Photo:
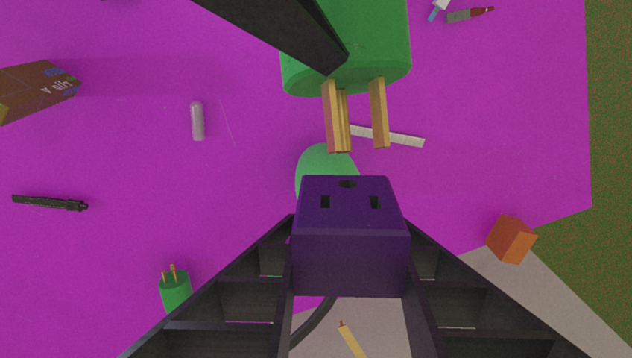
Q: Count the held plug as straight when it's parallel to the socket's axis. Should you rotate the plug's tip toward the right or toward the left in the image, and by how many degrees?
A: Toward the left, 8°
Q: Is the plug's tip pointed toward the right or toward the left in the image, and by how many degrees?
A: Toward the right, 8°
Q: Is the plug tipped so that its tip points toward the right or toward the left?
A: Its tip points toward the right.
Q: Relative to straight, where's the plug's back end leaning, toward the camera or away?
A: It's leaning away from the camera.
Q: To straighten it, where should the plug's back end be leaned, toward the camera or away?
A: It should be leaned toward the camera.
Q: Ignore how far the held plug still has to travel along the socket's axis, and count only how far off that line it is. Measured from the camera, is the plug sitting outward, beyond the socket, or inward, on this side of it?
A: Outward
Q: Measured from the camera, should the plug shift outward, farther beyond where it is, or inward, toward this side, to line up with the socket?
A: Inward
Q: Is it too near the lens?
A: No
